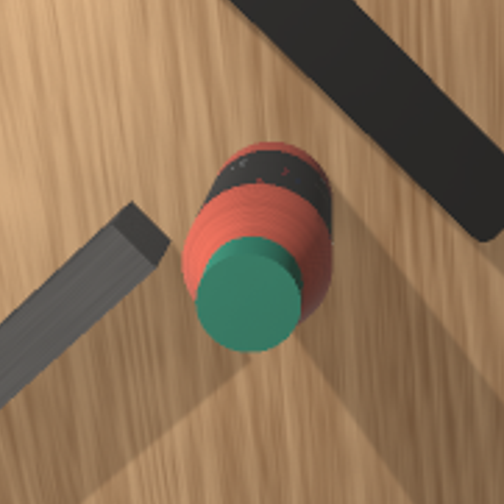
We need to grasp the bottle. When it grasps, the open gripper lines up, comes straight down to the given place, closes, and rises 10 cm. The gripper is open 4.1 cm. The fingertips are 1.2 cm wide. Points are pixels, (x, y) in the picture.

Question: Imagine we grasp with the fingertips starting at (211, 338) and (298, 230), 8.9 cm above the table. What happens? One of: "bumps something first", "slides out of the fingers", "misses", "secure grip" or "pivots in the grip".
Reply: secure grip
